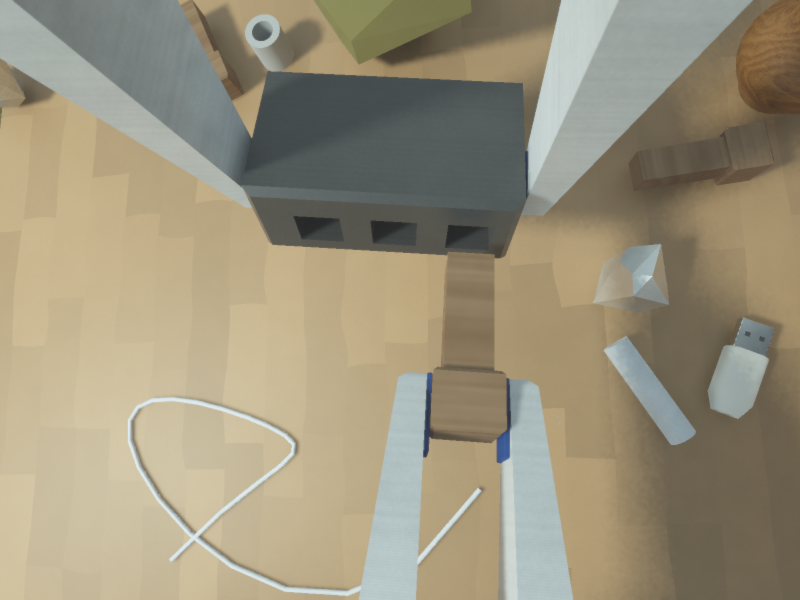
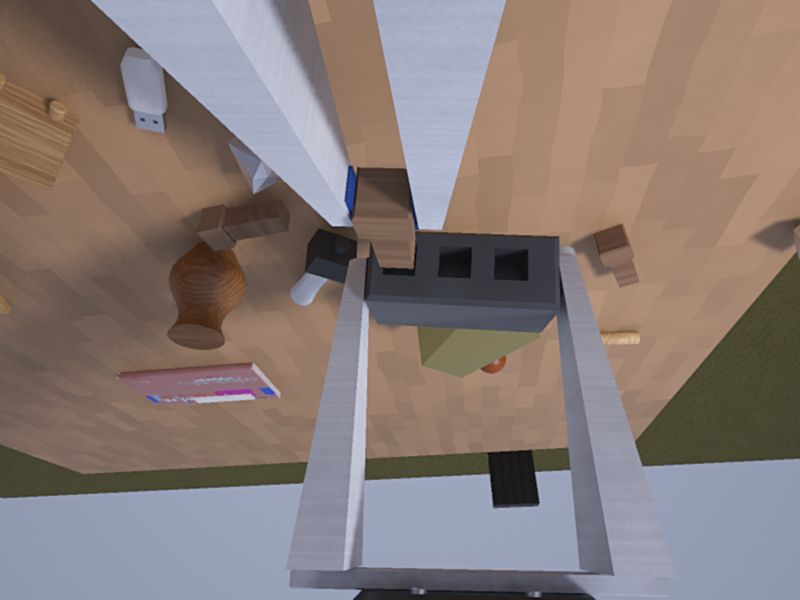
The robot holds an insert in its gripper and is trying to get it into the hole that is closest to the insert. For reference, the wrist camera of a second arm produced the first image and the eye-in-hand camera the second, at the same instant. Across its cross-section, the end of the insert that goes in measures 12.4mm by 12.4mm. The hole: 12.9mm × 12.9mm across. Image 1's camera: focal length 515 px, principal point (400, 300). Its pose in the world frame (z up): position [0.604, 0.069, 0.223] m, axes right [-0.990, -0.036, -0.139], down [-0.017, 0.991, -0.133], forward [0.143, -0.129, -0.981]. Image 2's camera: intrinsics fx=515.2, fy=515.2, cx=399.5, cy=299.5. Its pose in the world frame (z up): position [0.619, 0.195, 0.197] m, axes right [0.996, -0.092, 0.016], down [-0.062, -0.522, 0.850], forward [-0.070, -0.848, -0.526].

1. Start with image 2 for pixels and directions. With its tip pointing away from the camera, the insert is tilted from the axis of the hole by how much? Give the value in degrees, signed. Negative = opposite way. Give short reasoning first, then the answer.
If it were straight, the insert would be seen about 22° from end-on
It's seen about 22° from end-on
Its back end leans 22 - 22 = 0°
So: 0
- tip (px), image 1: (468, 263)
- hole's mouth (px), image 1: (469, 238)
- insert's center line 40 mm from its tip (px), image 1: (465, 405)
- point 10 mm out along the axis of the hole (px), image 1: (468, 269)
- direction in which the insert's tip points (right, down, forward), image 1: [0.07, -0.92, 0.39]
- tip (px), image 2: (397, 252)
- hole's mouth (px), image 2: (399, 259)
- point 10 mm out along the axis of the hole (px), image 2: (397, 250)
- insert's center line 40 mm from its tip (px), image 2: (386, 204)
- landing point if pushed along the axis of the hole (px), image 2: (399, 259)
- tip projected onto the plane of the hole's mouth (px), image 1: (469, 238)
